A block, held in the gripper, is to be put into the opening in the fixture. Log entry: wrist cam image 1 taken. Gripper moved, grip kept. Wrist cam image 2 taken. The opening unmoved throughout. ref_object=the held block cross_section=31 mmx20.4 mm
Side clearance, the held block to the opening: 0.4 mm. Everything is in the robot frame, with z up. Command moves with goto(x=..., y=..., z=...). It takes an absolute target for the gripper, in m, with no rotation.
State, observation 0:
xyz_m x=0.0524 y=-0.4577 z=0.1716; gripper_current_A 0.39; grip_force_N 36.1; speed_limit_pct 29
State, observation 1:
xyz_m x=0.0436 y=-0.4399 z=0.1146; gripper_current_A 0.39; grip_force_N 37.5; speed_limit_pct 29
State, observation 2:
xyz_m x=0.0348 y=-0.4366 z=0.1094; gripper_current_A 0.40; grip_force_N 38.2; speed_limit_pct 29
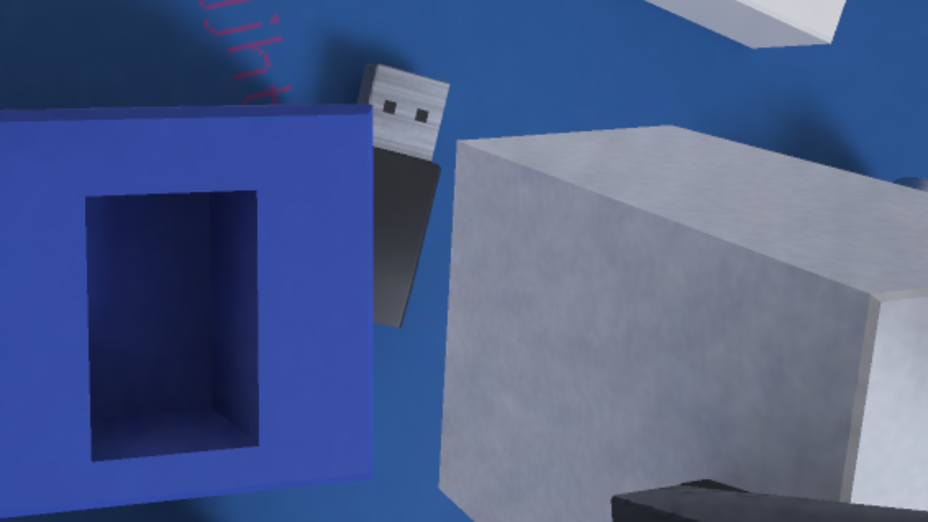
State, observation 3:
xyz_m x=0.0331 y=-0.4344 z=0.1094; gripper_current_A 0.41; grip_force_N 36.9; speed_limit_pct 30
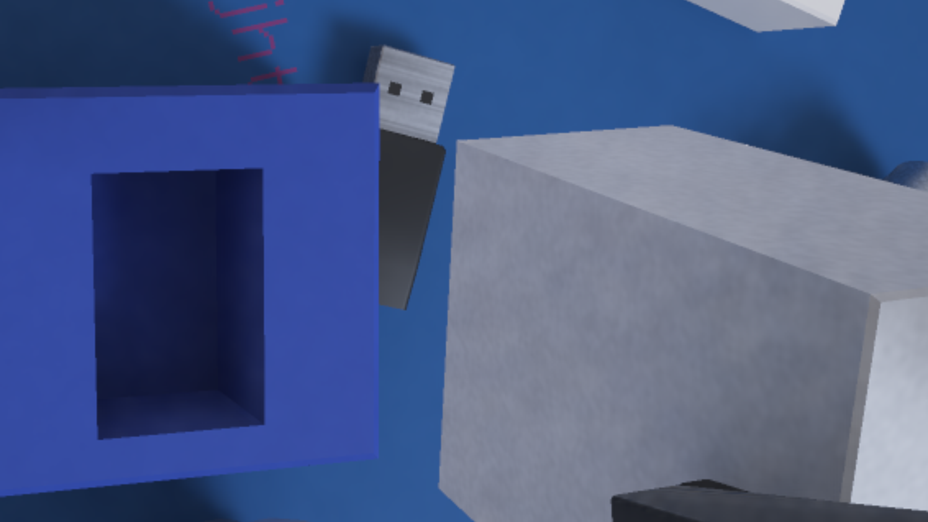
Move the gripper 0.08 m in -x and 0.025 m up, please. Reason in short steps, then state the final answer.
Now at x=0.0331 y=-0.4344 z=0.1094
Move by x=-0.0800 y=0.0000 z=0.0250
x: 0.0331 - 0.0800 = -0.0469
y: -0.4344 + 0.0000 = -0.4344
z: 0.1094 + 0.0250 = 0.1344
Final answer: goto(x=-0.0469, y=-0.4344, z=0.1344)
